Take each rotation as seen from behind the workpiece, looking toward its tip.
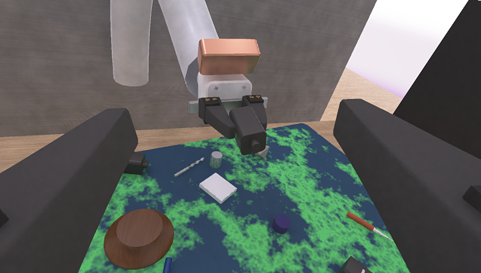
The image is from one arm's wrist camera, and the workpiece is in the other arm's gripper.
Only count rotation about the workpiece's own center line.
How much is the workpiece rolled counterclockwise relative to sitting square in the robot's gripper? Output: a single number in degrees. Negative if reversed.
-10
